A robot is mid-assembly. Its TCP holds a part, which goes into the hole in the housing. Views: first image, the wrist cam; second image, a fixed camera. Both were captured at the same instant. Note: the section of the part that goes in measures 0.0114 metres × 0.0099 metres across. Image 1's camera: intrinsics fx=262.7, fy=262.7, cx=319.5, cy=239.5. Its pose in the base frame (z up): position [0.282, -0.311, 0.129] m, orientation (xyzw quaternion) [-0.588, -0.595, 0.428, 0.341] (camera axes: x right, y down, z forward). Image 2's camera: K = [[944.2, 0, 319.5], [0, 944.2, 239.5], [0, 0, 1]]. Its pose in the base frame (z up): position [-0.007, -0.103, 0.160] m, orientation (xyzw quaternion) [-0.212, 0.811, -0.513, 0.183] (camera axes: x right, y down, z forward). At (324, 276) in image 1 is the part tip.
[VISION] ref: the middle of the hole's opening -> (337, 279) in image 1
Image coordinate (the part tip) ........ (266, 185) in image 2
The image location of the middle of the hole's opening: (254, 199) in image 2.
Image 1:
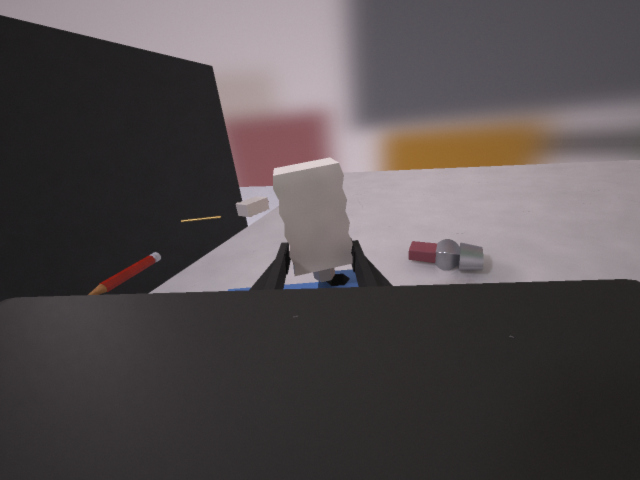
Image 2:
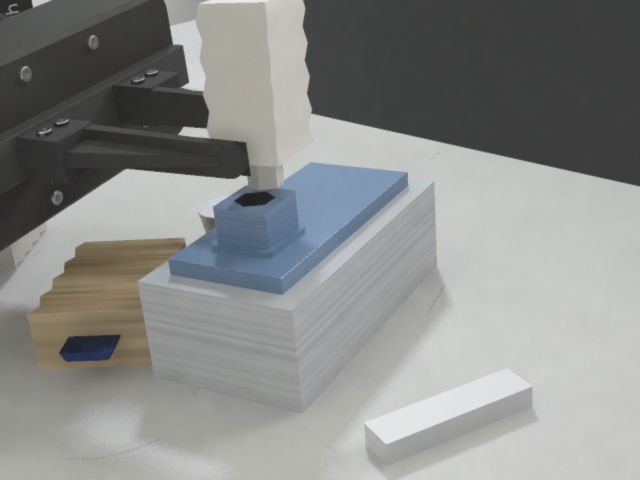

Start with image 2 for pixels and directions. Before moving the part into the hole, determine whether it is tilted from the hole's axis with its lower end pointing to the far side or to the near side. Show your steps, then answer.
Lower end at (266, 185)
50 mm back along its center line: (252, 23)
If it were straight, that would be at (248, 26)
The difference has a component of 2.2 px to the far side
At about 0.66 px/mm, that's 2.2 / 0.66 = 3.3 mm
Its tail end leans asin(3.3 / 50) = 4° that way, so its lower end points to the near side
Answer: Near side
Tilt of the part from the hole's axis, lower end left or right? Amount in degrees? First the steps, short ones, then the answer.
Lower end at (266, 185)
50 mm back along its center line: (252, 23)
If it were straight, that would be at (248, 26)
The difference has a component of 4.4 px right
At about 3.4 px/mm, that's 4.4 / 3.4 = 1.3 mm
Its tail end leans asin(1.3 / 50) = 1° that way, so its lower end points left
Answer: Left, 1°
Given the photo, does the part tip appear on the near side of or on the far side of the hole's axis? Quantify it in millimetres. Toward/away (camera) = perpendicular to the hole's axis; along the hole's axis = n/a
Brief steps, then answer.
Image 2: lower end at (266, 185), hole at (254, 199)
Image 1: lower end at (324, 276), hole at (337, 279)
Let g be the gap along the axis, d the offset away from image 2's camera, and s the offset to the right in image 2
s ≈ 4.1 mm
In image 2 it looks 3.9 mm out along the axis: 0.93 g + 0.36 d = 3.9
In image 1 it looks -6.6 mm across the axis (right is positive): -0.82 d - 0.57 s = -6.6
Solving: g = 2.2 mm, d = 5.2 mm
Answer: Far side, 5.2 mm
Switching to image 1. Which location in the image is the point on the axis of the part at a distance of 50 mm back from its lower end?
(307, 183)
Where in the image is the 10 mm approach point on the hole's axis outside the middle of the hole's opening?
(336, 263)
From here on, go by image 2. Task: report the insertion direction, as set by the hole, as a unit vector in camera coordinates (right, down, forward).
[0.08, 0.91, 0.41]
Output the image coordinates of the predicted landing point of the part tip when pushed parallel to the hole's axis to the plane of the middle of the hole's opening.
(267, 191)
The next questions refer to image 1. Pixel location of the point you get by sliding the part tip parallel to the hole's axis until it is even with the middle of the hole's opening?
(325, 280)
